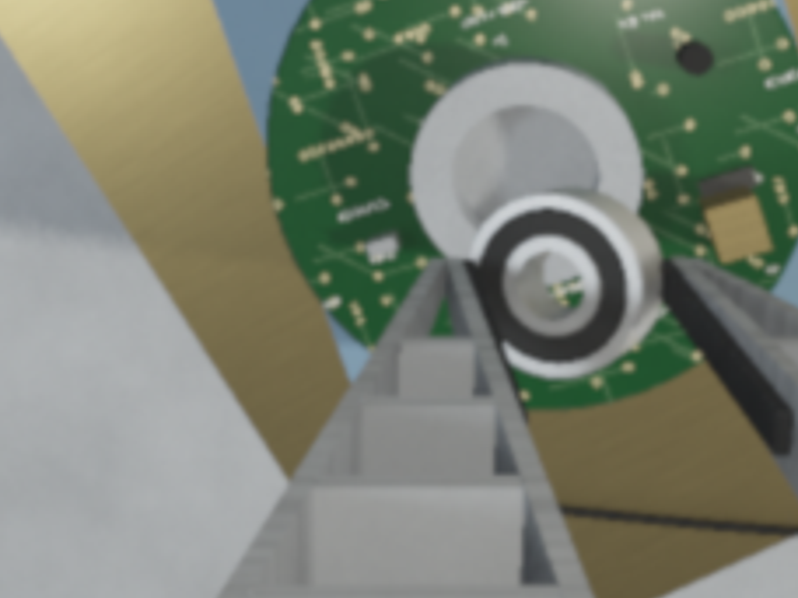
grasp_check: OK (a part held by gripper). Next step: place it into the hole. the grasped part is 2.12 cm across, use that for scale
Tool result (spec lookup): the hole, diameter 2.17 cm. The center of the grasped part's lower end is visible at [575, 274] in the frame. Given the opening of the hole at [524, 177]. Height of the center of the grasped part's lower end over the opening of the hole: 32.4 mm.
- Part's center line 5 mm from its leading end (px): [562, 280]
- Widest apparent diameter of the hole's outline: 149 px
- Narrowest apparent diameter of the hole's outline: 142 px
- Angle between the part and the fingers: 31 degrees
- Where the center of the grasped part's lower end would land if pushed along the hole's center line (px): [570, 211]
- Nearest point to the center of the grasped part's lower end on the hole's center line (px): [520, 233]

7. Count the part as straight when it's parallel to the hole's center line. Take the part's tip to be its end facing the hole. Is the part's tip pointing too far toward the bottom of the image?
Yes

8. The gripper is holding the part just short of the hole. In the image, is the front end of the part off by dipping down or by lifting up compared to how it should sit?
down

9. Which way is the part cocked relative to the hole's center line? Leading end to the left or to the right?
Right

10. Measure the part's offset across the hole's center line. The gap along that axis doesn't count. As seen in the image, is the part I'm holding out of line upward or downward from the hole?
downward
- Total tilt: 21 degrees
